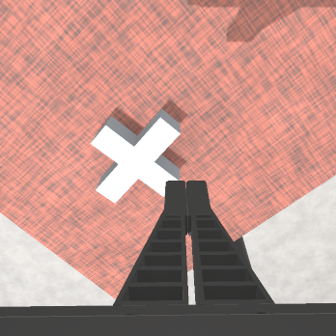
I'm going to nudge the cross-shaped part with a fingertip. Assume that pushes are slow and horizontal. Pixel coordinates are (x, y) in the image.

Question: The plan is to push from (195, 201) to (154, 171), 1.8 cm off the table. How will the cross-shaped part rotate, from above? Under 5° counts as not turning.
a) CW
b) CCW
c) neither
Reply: c
